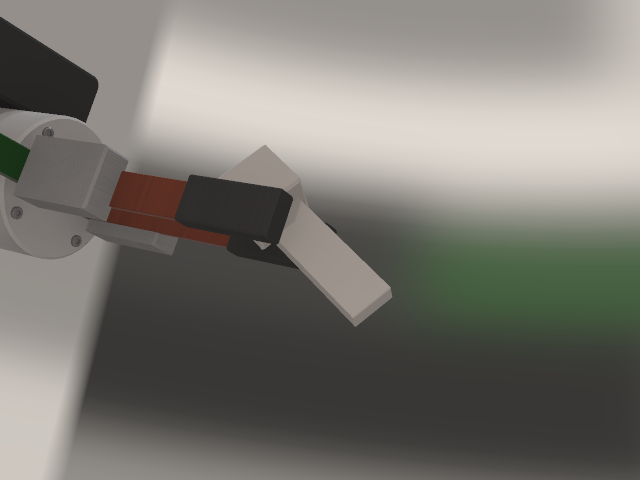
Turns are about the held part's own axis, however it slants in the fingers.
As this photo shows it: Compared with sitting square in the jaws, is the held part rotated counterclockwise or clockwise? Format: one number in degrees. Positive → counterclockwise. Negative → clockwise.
-20

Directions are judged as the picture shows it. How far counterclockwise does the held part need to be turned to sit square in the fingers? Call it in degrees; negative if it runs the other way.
20
